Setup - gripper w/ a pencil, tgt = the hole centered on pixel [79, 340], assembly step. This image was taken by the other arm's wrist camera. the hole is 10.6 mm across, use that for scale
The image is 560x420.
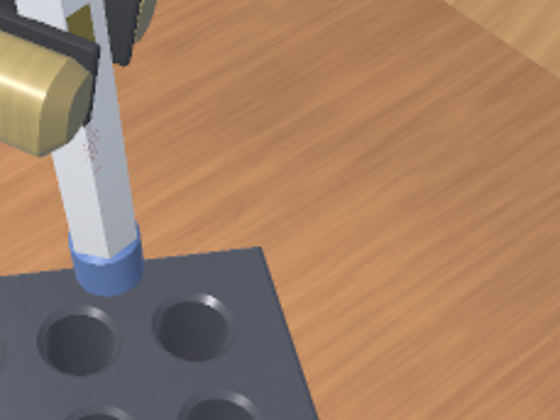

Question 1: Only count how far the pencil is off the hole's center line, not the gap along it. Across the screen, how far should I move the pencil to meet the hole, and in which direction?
4 mm to the left
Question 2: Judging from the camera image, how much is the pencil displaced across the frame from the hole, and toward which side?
4 mm toward the right
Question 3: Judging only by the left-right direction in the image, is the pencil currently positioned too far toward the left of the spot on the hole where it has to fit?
No
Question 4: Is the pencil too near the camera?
No
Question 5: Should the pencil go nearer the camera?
Yes
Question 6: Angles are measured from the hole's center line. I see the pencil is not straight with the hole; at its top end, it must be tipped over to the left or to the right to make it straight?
It must be tipped to the right.
